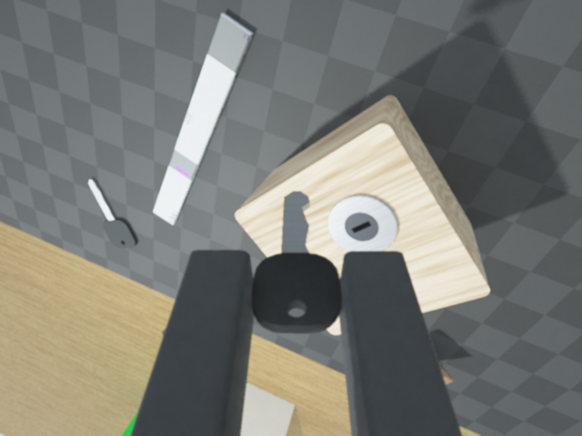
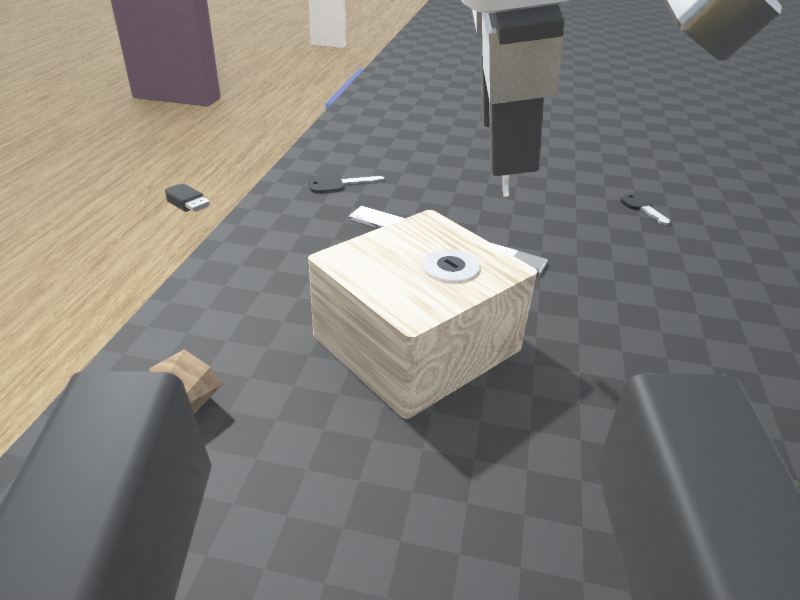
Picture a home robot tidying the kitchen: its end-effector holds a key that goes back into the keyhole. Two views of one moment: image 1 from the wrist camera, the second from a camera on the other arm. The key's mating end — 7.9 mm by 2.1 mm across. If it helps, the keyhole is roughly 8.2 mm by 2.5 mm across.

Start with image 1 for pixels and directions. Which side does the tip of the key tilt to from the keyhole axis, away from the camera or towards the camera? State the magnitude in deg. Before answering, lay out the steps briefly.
If it were straight, the key would be seen about 32° from end-on
It's seen about 38° from end-on
Its rear end leans 38 - 32 = 6° away from the camera, so its tip points towards the camera
Answer: 6° towards
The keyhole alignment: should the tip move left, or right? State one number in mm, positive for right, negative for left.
+25.0
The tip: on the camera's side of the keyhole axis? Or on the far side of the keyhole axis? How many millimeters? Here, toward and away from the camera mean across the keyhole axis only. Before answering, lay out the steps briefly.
Image 1: tip at (296, 193), keyhole at (361, 227)
Image 2: tip at (505, 195), keyhole at (451, 263)
Let g be the gap along the axis, d the offset away from image 1's camera, and s the offset to the right in image 1
s ≈ -25.0 mm
In image 1 it looks -5.5 mm out along the axis: 0.54 g + 0.83 d + 0.14 s = -5.5
In image 2 it looks 35.3 mm out along the axis: 0.84 g + 0.06 d - 0.54 s = 35.3
Solving: g = 27.4 mm, d = -20.2 mm
Answer: 20.2 mm to the camera's side
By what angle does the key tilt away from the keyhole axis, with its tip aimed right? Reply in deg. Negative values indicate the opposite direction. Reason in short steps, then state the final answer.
Tip at (296, 193)
30 mm back along its center line: (296, 270)
If it were straight, that would be at (259, 250)
The difference has a component of 40.3 px right
At about 4.24 px/mm, that's 40.3 / 4.24 = 9.5 mm
Its rear end leans asin(9.5 / 30) = 18° that way, so its tip points left
Answer: -18
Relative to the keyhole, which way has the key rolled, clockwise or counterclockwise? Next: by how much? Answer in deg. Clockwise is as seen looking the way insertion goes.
39° clockwise
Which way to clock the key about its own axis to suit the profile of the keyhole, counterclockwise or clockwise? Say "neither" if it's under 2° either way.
Counterclockwise
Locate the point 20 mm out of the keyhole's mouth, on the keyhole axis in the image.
(354, 257)
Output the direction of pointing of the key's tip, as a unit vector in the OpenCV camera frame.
[0.01, -0.65, 0.76]
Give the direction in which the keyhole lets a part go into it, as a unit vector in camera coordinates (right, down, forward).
[0.29, -0.49, 0.82]
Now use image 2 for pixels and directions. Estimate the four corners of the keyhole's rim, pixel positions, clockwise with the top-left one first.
(443, 260), (447, 259), (459, 266), (455, 268)
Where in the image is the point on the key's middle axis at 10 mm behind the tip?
(505, 179)
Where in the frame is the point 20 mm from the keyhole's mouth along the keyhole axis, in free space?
(454, 227)
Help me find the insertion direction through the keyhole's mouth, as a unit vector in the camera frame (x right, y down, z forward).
[-0.03, 0.80, 0.60]
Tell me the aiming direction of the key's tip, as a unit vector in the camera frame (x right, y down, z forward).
[0.13, 0.59, 0.80]
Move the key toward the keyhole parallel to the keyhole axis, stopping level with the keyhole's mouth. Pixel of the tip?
(498, 243)
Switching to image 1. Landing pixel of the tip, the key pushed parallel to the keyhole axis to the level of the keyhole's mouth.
(317, 161)
